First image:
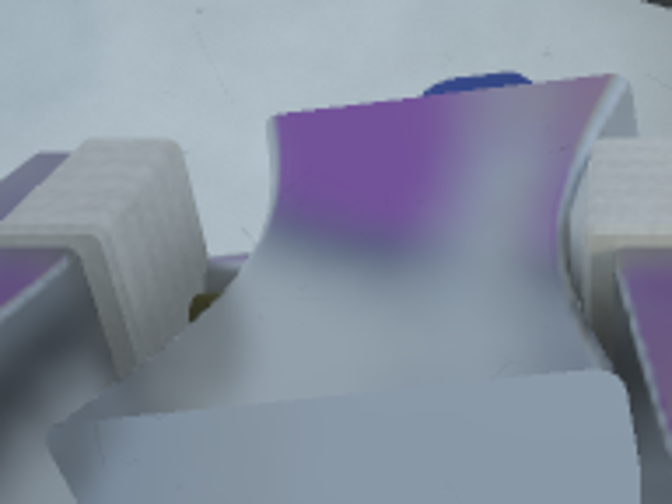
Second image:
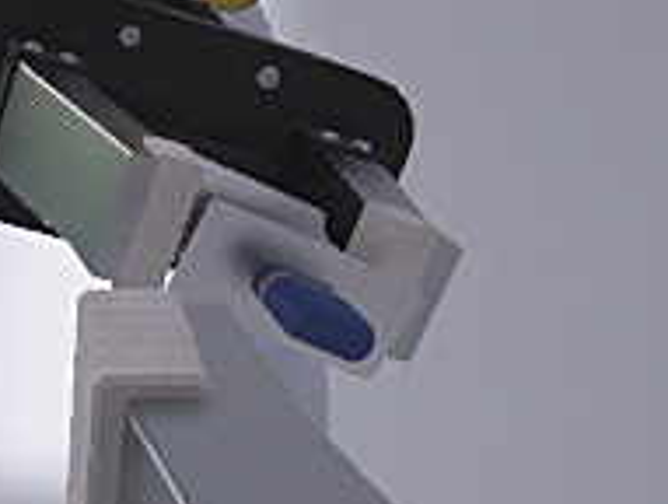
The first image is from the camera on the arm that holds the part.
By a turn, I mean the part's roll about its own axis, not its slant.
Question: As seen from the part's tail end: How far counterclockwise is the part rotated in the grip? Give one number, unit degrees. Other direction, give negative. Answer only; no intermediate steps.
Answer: +7
